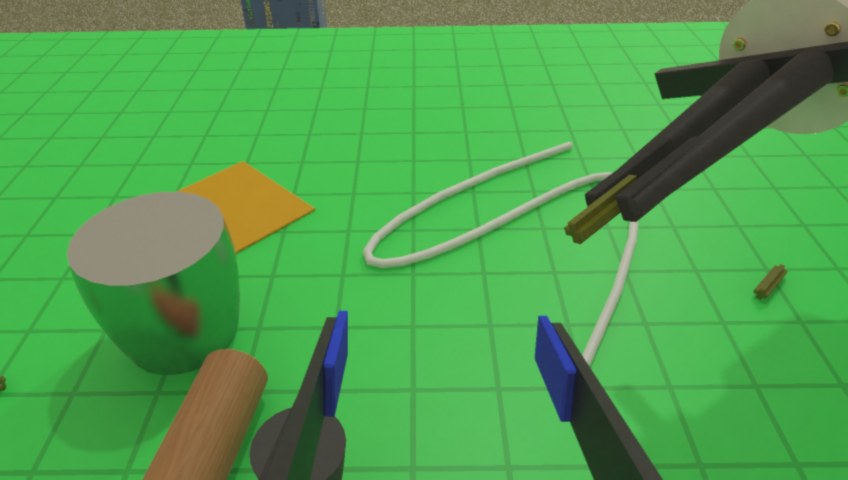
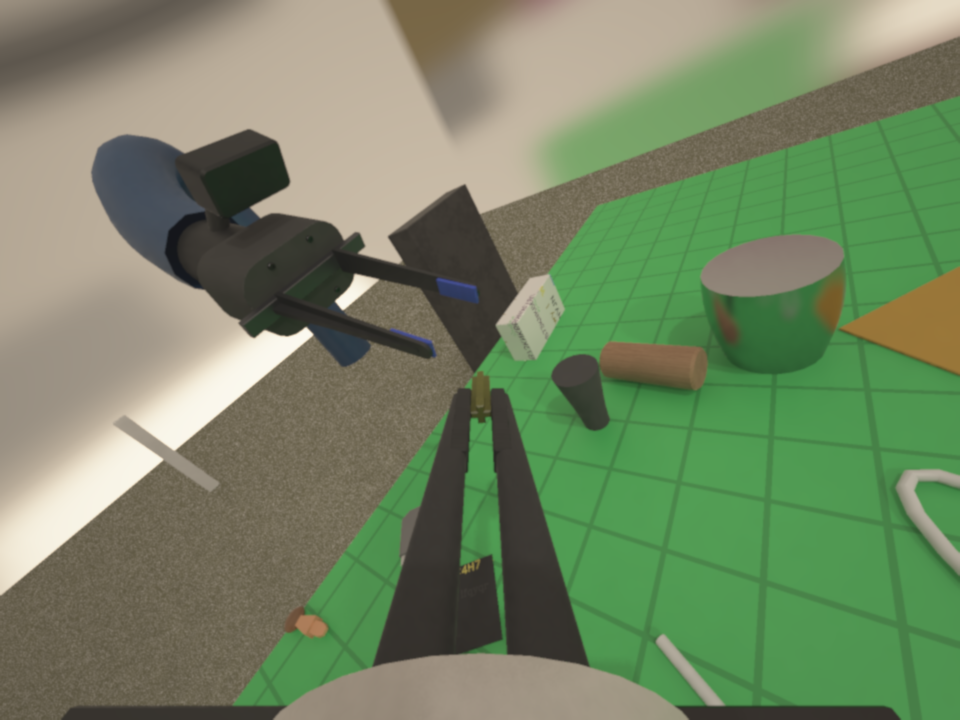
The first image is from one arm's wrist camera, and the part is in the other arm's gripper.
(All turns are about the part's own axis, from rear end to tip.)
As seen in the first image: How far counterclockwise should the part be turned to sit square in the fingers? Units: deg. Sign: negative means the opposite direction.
6

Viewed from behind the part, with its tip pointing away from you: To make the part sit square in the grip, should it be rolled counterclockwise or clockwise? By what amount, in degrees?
Clockwise, 6°

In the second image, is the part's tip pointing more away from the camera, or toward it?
Away
